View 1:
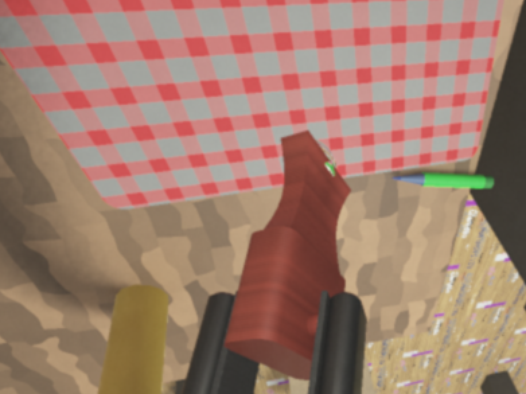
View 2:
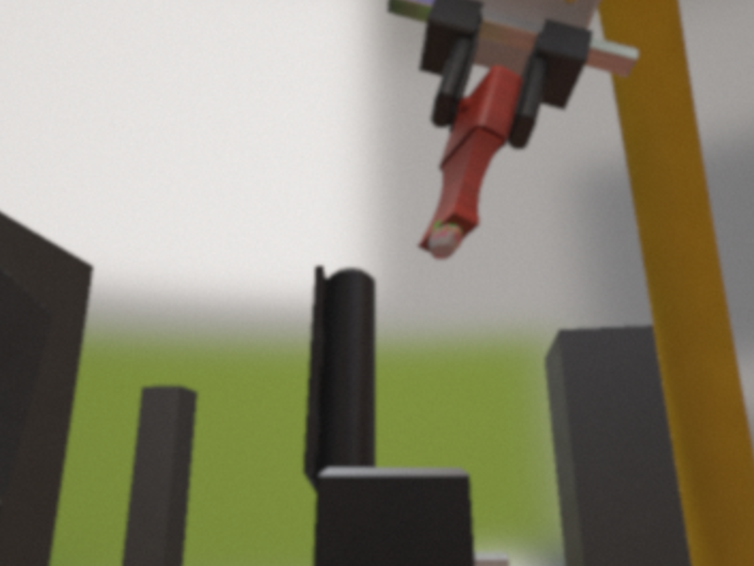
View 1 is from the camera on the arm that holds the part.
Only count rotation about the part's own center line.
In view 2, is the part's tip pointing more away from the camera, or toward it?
Toward

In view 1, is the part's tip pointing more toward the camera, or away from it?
Away

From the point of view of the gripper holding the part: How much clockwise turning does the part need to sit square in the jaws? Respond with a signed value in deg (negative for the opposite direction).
18
